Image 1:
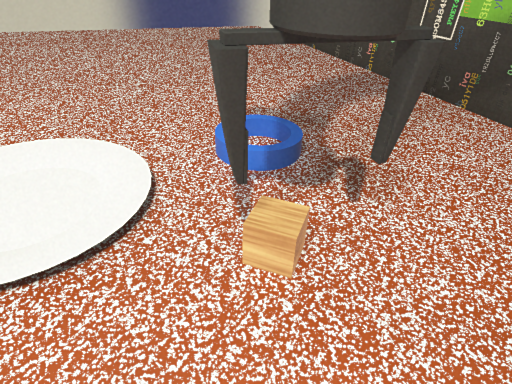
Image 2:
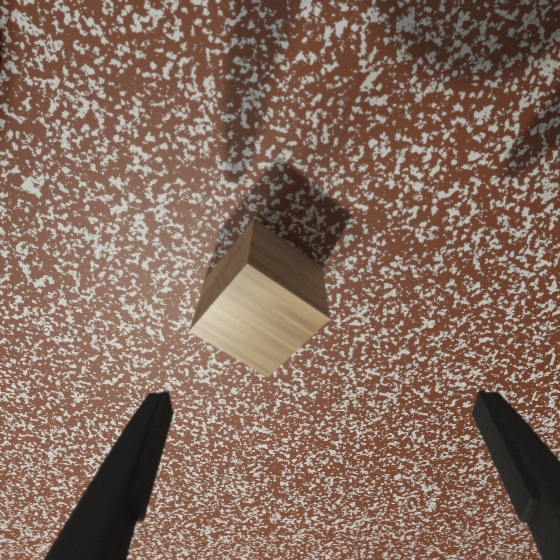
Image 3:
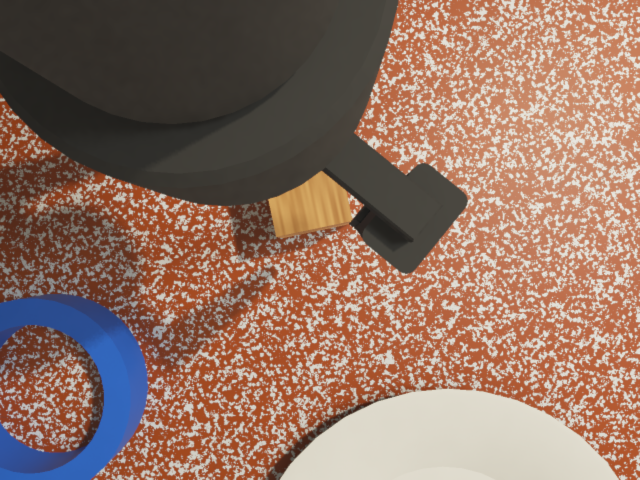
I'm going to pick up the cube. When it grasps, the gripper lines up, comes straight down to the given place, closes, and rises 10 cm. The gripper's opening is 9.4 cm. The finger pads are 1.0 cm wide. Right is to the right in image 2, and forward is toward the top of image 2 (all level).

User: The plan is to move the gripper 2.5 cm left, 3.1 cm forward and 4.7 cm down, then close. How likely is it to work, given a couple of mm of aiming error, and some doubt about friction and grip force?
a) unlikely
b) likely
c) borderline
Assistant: a

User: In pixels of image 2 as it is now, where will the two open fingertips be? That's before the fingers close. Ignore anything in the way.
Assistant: (121, 244) and (379, 241)
